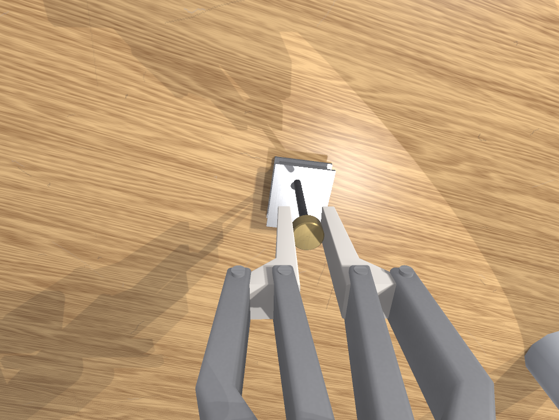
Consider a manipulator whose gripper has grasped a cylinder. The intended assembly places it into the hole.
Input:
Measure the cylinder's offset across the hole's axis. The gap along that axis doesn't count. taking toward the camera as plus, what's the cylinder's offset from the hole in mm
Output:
+7 mm
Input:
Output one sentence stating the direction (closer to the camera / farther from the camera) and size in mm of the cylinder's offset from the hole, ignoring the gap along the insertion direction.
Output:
The cylinder is 7 mm closer to the camera.
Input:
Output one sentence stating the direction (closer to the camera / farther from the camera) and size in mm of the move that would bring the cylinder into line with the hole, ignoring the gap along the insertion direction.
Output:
Move it 7 mm farther from the camera.
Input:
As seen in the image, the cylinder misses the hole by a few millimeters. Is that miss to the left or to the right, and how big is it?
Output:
To the right, 2 mm
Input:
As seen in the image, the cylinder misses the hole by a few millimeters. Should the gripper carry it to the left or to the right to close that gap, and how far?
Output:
To the left, 2 mm
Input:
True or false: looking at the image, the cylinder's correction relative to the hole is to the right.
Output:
False
